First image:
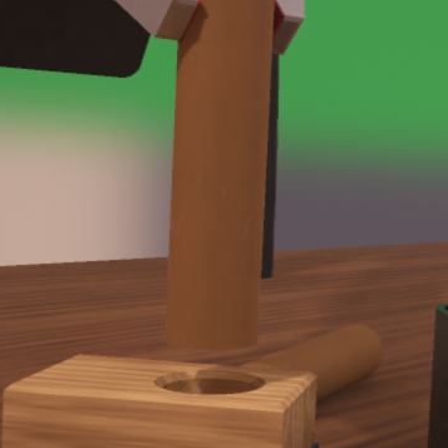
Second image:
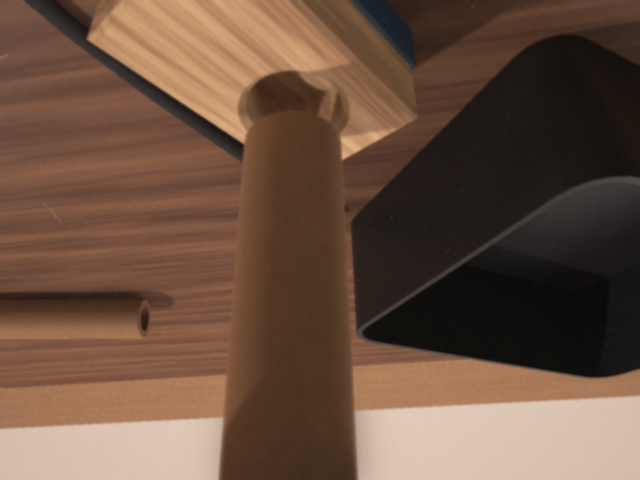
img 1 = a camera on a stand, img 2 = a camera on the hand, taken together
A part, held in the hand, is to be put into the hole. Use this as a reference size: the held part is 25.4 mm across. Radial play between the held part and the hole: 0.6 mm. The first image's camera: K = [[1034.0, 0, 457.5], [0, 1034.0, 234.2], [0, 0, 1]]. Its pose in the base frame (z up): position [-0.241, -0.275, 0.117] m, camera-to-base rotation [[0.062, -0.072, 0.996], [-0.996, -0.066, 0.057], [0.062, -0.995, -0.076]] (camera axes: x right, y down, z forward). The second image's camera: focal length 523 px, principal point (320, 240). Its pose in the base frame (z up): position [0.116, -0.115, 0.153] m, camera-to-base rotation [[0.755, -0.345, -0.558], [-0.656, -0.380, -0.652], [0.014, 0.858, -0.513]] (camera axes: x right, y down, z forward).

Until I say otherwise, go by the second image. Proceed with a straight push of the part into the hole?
Yes. It's lined up and straight, so slide it straight in.
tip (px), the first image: (212, 341)
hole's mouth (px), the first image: (210, 381)
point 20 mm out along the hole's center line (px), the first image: (213, 311)
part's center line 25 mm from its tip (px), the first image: (216, 252)
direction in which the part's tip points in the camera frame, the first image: [-0.06, 1.00, 0.07]
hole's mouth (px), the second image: (293, 113)
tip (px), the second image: (293, 145)
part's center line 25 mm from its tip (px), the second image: (292, 225)
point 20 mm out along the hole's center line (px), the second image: (293, 171)
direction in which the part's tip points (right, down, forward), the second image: [-0.02, -0.86, 0.52]
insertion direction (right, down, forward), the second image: [-0.01, -0.86, 0.51]
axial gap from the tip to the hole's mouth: 12 mm
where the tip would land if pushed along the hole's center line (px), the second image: (293, 113)
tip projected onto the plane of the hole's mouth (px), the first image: (210, 381)
